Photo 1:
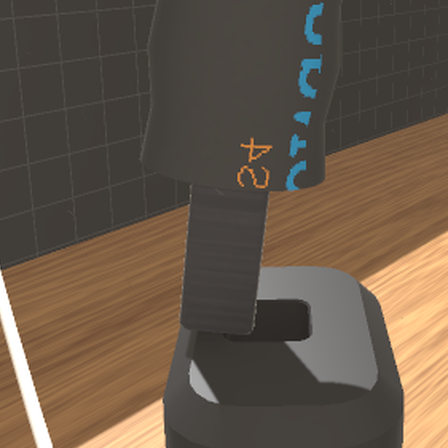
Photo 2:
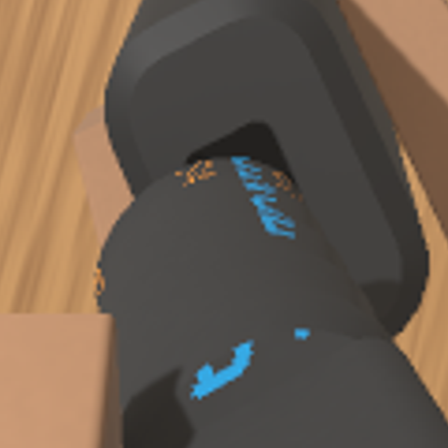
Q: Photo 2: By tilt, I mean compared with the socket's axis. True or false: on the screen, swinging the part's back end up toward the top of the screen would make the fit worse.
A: True
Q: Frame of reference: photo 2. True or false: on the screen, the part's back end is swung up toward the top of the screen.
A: True
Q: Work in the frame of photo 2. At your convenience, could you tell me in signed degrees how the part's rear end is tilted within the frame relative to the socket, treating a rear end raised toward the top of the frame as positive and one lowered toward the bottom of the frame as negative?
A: +3°
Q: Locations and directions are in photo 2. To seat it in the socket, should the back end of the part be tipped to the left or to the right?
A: left
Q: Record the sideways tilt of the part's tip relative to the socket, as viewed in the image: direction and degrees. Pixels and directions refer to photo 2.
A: Left, 6°
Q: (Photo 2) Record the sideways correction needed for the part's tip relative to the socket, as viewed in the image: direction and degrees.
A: Right, 6°
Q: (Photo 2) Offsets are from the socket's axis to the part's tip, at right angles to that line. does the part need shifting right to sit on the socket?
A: yes
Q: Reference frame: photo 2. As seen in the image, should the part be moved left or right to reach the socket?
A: Right
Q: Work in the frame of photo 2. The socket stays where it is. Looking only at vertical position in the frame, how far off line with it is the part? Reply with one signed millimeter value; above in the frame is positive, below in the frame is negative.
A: -1.8 mm
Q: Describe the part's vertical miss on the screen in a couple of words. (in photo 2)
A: Too far down
